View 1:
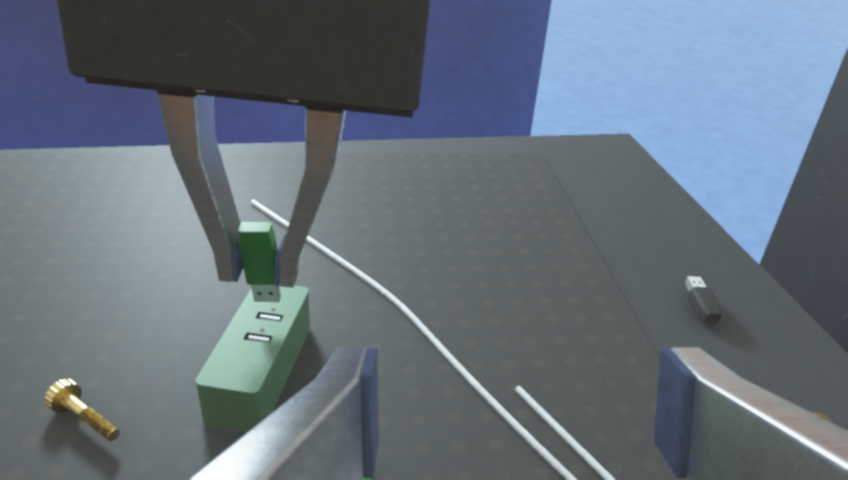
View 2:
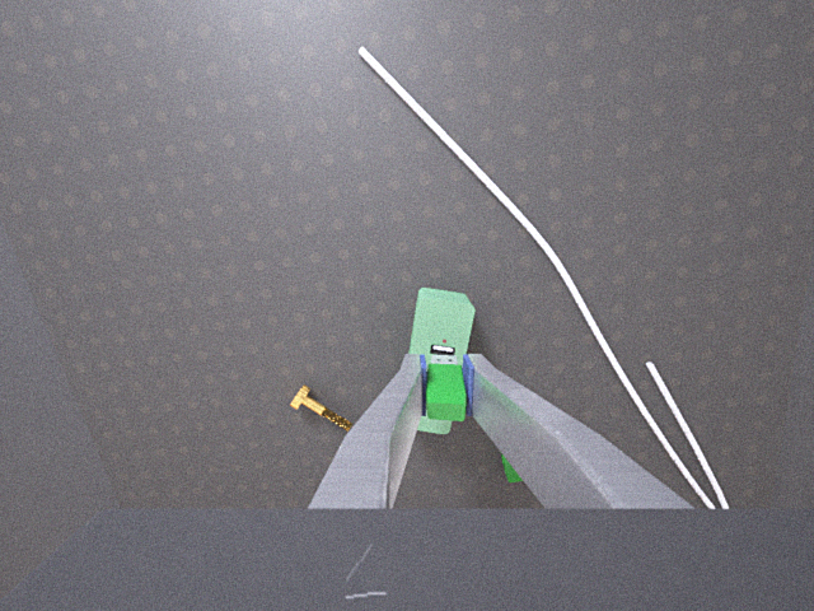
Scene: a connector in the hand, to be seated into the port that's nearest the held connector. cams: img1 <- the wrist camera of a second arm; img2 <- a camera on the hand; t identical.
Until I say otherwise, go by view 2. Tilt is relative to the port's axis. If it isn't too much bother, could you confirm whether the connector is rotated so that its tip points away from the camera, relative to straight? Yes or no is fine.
No
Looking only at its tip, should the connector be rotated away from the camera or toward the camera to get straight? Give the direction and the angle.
Away from the camera, 2.1°
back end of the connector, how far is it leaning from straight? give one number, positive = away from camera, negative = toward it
+2.1°
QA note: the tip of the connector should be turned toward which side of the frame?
Left
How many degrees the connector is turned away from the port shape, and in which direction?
8.3° counterclockwise
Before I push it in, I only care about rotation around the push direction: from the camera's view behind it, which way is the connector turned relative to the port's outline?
Counterclockwise
